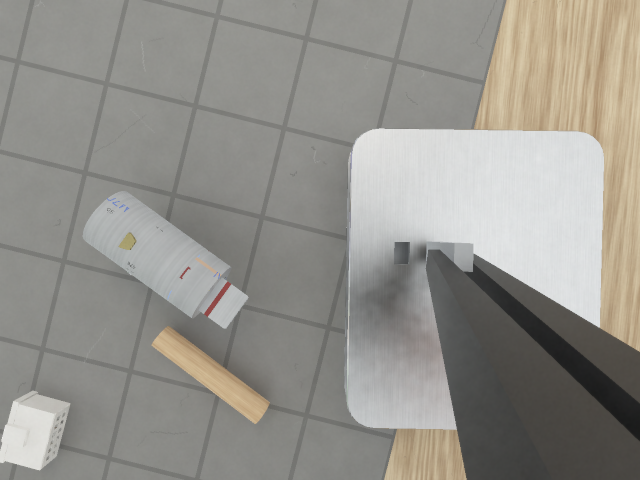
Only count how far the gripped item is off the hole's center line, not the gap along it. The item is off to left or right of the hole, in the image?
Right
